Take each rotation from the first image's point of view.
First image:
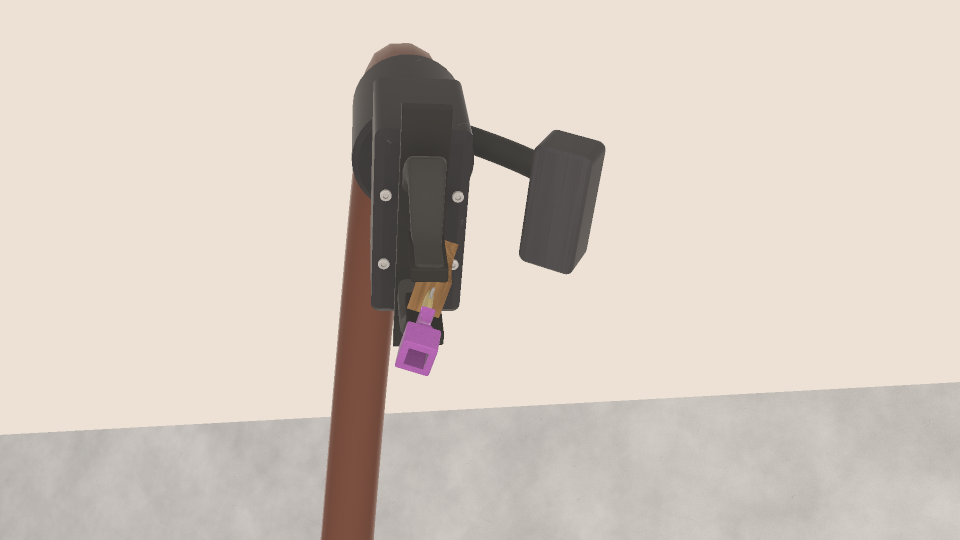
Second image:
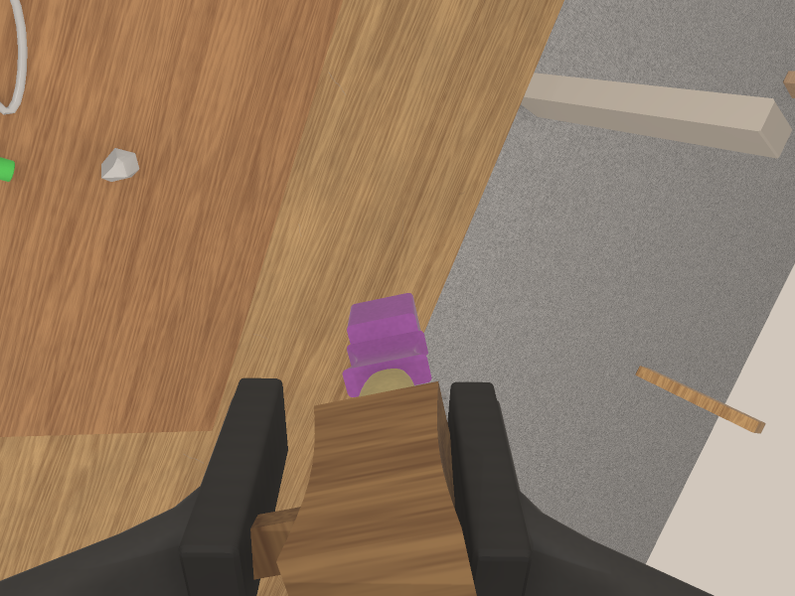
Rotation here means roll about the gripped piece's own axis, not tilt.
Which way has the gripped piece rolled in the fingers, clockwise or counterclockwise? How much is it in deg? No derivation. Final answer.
Clockwise, 14°

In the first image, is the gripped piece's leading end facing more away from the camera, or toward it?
Toward

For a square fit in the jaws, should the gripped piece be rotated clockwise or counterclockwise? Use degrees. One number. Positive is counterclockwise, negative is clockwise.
+14
